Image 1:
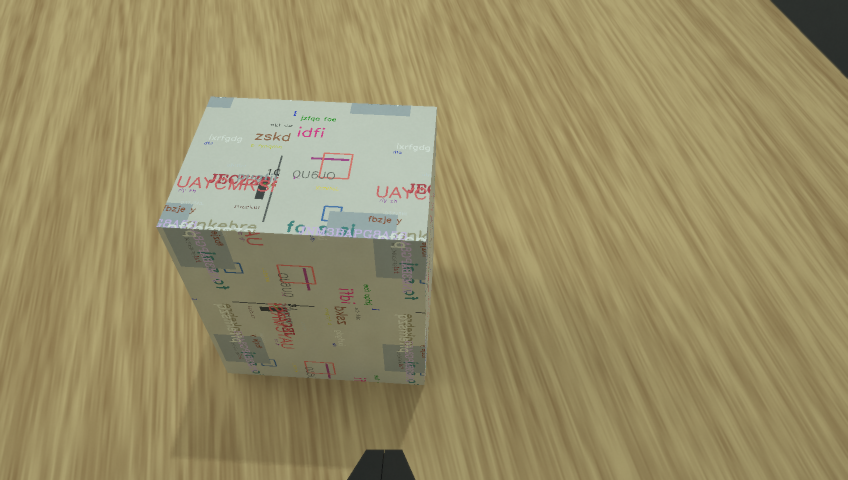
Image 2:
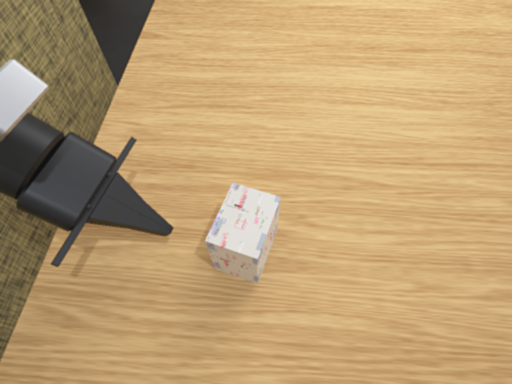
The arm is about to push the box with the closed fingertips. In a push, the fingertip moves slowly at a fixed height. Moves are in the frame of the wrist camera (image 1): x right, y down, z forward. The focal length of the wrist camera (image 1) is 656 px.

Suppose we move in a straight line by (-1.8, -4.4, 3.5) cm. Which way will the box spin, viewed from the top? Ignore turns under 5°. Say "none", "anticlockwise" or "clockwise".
none
